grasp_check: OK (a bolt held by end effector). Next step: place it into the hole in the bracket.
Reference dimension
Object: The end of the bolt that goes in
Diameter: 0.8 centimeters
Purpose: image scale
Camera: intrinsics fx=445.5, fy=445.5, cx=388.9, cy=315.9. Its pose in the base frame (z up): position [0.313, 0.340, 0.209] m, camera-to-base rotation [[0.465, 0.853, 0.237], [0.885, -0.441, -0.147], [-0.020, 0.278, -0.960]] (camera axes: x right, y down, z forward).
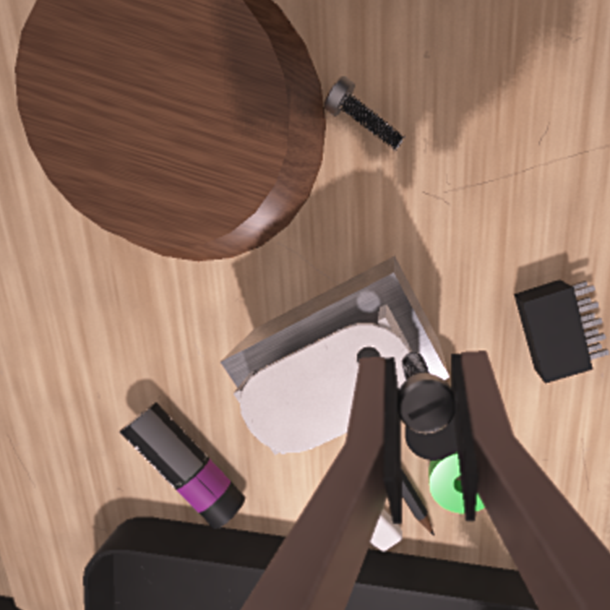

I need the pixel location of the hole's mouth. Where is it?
(368, 358)

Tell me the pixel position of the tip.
(413, 362)

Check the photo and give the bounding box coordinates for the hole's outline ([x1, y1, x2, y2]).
[356, 347, 380, 369]

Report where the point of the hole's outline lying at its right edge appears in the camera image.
(380, 359)

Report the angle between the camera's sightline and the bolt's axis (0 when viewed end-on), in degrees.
21°

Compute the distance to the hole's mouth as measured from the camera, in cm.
15.7 cm

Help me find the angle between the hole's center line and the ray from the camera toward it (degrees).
22°

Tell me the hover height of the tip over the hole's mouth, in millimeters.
7.9 mm

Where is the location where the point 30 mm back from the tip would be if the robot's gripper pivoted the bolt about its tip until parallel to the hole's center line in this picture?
(416, 405)

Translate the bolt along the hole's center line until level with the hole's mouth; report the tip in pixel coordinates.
(412, 353)

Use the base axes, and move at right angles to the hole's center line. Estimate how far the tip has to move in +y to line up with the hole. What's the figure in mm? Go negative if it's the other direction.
-14.4

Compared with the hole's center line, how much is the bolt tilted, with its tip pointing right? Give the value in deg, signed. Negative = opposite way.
-4

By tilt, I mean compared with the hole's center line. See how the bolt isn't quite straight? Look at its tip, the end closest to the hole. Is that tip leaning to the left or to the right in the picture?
Left

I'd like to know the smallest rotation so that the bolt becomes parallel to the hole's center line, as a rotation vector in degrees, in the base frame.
[5, 0, 0]

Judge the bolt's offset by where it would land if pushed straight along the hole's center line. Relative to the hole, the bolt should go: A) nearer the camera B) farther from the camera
B

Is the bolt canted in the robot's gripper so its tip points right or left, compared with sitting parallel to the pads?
Left

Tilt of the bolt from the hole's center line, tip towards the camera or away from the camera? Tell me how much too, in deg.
Away, 2°

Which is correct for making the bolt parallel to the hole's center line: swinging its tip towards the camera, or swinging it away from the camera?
Towards

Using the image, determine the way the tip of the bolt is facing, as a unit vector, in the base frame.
[0.00, -0.08, -1.00]

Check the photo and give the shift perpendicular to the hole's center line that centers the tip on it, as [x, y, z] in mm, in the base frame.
[-5.5, -14.4, 0.0]
